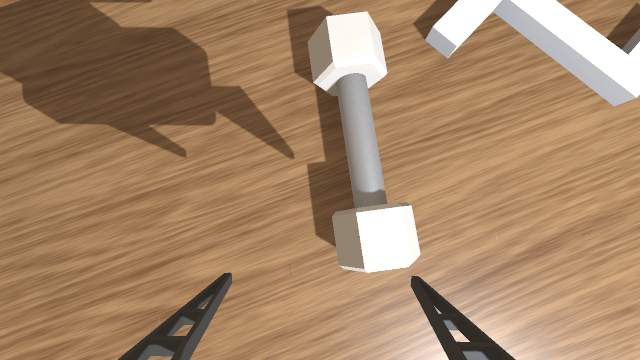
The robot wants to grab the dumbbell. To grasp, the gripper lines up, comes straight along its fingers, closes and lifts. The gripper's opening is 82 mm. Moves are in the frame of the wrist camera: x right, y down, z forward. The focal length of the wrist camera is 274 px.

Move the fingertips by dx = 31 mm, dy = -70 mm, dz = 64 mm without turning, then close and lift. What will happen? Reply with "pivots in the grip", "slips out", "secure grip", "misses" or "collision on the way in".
misses

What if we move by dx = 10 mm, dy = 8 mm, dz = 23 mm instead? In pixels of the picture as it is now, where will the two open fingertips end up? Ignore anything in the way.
(264, 277) and (415, 280)

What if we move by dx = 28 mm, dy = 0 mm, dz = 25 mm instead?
(297, 260) and (447, 263)
